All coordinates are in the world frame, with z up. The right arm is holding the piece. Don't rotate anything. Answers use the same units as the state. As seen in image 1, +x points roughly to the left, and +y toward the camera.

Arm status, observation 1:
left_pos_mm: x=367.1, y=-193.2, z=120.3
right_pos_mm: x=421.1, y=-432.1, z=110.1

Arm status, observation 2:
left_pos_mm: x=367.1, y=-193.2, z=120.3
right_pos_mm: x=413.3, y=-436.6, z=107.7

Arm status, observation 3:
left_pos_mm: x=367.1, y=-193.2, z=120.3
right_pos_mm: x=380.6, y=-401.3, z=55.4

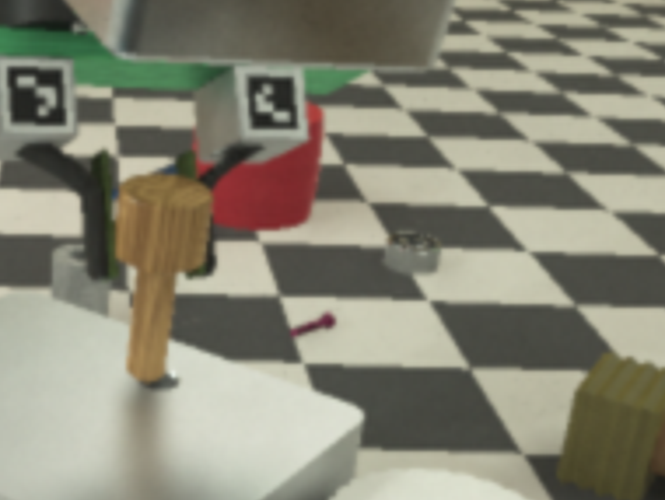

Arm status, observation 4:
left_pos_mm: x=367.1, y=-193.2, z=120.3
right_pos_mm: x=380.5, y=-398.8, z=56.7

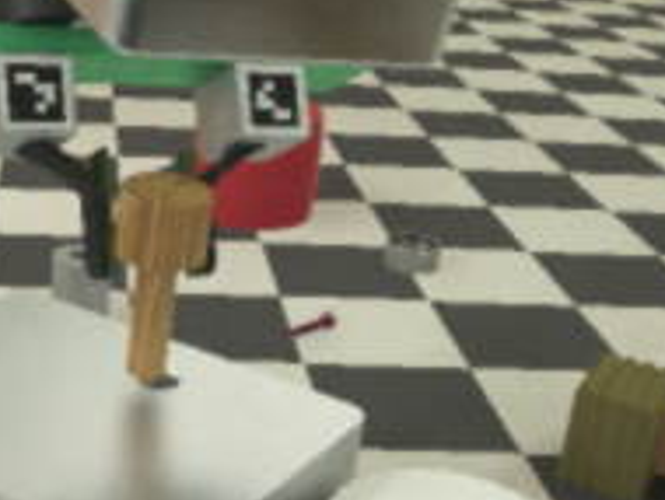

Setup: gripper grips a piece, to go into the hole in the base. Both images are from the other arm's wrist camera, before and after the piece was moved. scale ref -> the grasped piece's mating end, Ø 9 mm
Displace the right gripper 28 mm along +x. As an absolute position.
x=408.5, y=-398.8, z=56.7
